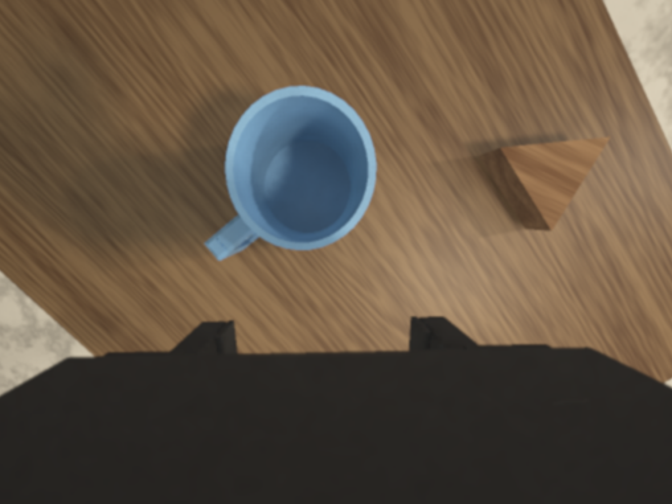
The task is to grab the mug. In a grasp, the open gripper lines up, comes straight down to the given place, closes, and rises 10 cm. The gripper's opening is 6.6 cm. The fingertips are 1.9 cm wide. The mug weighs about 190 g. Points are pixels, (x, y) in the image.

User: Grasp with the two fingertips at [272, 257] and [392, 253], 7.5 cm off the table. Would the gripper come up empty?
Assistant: Yes.
